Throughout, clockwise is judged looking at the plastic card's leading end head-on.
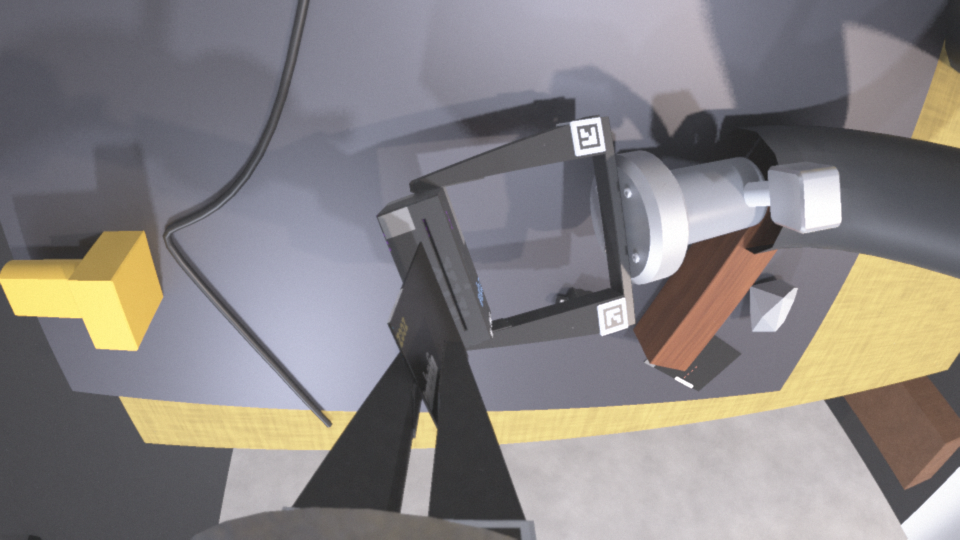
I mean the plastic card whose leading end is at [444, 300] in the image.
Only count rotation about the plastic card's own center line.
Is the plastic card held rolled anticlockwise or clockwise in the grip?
Clockwise
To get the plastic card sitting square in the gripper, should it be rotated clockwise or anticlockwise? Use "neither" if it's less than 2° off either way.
Anticlockwise
